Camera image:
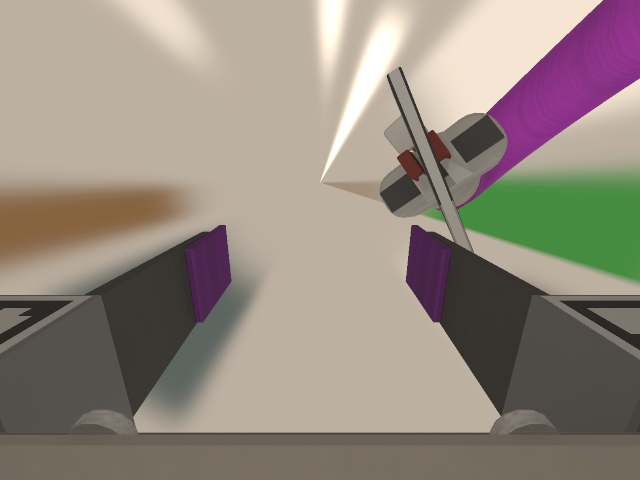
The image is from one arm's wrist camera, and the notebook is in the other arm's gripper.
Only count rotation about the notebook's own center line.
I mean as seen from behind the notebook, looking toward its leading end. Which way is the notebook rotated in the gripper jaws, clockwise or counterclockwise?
Counterclockwise
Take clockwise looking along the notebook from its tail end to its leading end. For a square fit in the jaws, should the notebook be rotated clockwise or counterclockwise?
Clockwise
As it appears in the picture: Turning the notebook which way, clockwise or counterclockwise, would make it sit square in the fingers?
Counterclockwise
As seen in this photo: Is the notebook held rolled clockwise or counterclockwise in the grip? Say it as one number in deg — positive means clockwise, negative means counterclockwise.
13
